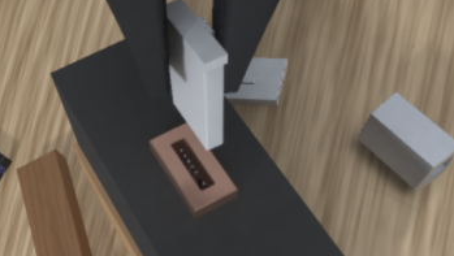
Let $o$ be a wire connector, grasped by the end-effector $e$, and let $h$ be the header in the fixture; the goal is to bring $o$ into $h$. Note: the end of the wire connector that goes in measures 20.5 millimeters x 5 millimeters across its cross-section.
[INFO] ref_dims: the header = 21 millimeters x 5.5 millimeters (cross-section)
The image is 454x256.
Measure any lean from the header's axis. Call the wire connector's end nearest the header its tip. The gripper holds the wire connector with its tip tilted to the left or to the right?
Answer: The tip is tilted to the right.

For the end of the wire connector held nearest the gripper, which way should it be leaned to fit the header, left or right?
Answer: right

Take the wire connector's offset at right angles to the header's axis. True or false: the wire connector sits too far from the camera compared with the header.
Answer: False

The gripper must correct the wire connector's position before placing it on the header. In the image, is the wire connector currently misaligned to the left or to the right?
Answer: To the right

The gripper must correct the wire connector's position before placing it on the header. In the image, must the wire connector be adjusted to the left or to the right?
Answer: To the left

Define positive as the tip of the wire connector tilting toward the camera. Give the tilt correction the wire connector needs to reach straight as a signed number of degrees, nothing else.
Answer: -4

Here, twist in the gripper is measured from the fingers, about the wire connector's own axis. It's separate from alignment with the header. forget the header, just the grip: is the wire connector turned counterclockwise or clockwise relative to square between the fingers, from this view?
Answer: counterclockwise

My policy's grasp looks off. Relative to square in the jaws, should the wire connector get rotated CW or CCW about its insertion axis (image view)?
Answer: CW
